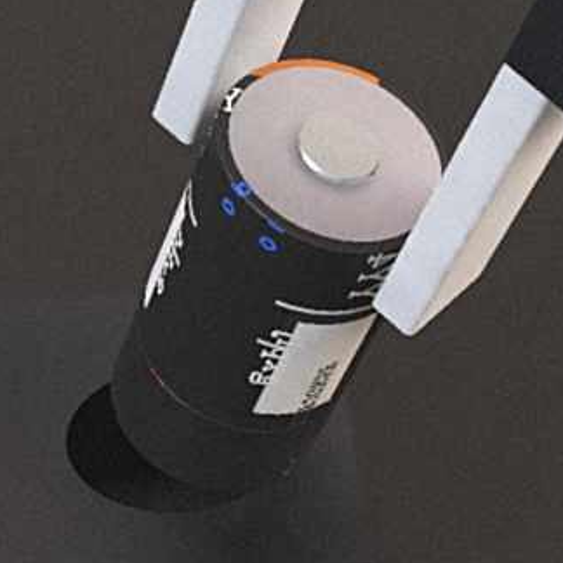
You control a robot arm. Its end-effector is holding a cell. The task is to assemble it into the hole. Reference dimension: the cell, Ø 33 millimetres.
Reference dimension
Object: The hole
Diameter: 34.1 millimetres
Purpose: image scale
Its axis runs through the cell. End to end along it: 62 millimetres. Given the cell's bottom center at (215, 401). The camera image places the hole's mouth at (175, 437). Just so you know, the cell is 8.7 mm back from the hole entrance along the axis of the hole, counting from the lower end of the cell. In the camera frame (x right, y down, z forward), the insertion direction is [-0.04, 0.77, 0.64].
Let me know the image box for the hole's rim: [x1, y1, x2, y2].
[66, 366, 284, 512]

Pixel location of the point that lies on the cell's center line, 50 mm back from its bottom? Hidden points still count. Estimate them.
(311, 202)

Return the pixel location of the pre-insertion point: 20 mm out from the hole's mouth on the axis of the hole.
(173, 338)

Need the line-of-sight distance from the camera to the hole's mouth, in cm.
35.0 cm

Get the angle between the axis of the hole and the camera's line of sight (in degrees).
48°

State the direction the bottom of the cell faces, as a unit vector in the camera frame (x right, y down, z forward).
[-0.32, 0.56, 0.76]

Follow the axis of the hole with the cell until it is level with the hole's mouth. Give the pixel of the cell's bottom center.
(215, 443)

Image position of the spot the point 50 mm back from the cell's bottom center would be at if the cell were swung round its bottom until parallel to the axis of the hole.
(213, 131)

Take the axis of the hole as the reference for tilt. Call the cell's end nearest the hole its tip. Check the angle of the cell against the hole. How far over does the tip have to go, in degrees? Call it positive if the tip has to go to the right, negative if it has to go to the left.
+15°

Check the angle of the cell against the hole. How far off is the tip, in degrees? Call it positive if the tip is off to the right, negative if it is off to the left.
-15°

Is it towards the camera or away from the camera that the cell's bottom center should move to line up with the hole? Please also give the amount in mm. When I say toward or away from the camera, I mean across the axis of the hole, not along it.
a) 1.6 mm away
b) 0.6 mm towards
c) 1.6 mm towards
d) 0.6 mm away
a

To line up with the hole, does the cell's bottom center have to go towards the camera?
no

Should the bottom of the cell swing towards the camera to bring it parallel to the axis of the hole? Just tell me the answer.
yes
